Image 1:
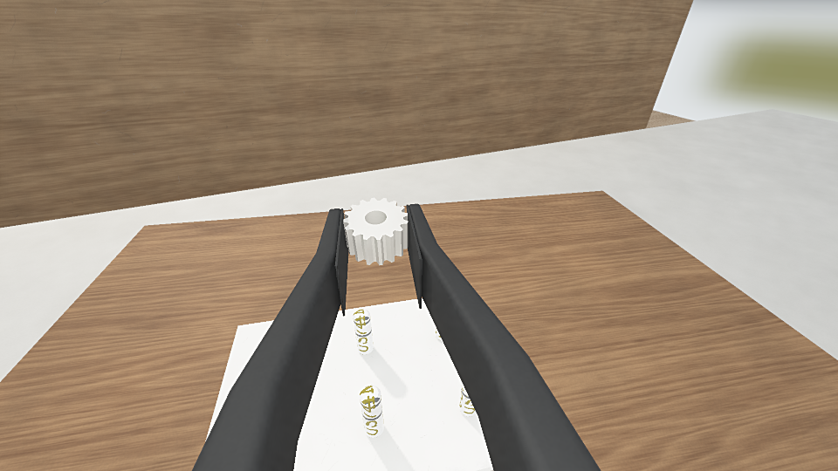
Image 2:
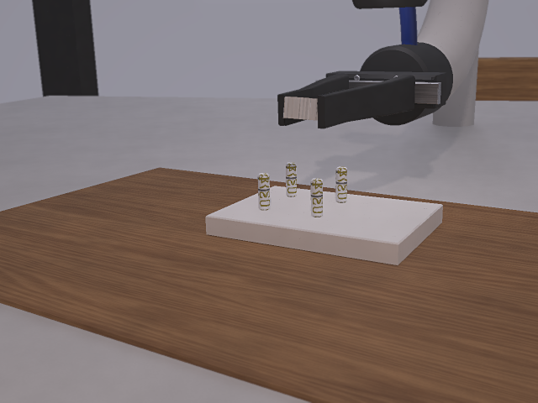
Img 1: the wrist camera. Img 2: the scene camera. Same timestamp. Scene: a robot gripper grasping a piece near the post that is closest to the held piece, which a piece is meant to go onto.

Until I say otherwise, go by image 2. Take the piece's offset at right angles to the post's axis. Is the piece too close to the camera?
No.
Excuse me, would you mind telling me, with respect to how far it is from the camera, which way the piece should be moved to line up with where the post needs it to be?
Nearer the camera
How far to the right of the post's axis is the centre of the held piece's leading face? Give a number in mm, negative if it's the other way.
-9.3
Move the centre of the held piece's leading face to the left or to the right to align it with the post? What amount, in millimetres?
right, 9.3 mm
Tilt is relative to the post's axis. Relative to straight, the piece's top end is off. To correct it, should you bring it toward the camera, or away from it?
toward
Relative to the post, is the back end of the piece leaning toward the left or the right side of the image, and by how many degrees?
Toward the right side, 6 degrees
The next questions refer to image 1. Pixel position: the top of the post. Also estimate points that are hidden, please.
(361, 314)
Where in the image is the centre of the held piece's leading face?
(377, 242)
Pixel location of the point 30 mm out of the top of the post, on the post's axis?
(355, 264)
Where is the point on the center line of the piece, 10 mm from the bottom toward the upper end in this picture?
(376, 224)
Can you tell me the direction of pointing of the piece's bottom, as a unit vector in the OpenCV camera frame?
[-0.02, 0.73, 0.68]
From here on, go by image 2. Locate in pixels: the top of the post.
(316, 179)
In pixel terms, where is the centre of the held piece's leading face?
(302, 119)
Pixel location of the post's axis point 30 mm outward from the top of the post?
(316, 134)
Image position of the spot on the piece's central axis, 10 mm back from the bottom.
(303, 104)
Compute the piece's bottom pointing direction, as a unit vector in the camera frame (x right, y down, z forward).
[-0.08, 0.99, 0.13]
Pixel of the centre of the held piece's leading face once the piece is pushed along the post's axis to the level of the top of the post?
(302, 177)
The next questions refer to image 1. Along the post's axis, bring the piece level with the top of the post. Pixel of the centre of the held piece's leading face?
(382, 310)
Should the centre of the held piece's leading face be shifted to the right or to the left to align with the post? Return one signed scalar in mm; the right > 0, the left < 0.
-10.2
